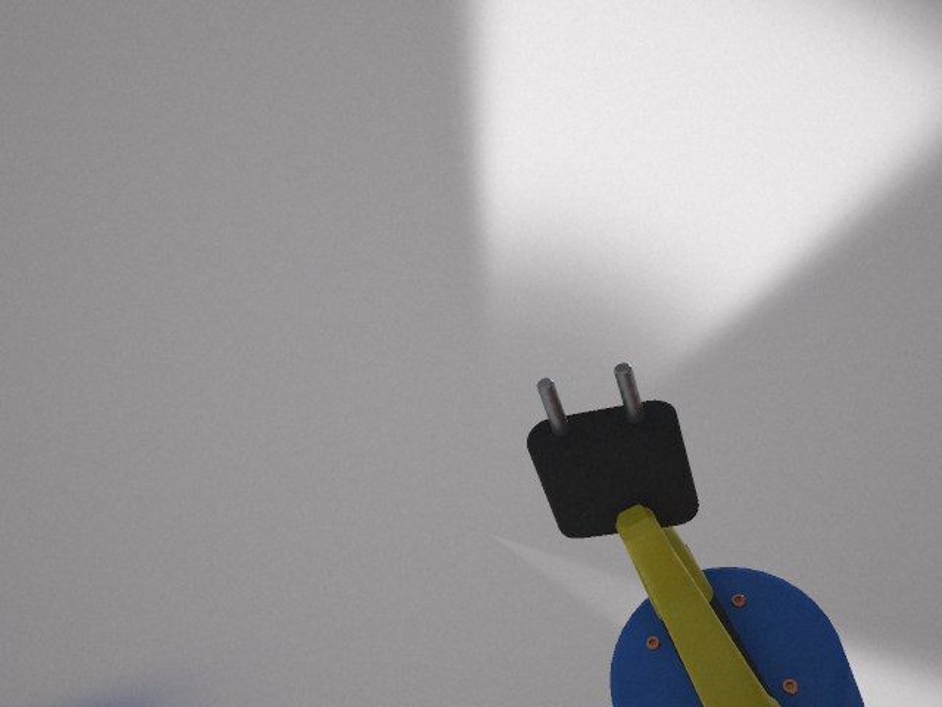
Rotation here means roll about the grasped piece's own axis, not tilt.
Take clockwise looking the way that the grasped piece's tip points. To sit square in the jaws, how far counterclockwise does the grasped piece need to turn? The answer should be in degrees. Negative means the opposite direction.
-18
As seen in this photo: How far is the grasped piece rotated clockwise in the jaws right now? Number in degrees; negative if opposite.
18
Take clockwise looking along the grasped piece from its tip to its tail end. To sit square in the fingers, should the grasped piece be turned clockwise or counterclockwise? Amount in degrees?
18° counterclockwise
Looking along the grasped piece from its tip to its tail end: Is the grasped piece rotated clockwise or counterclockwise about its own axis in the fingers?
Clockwise
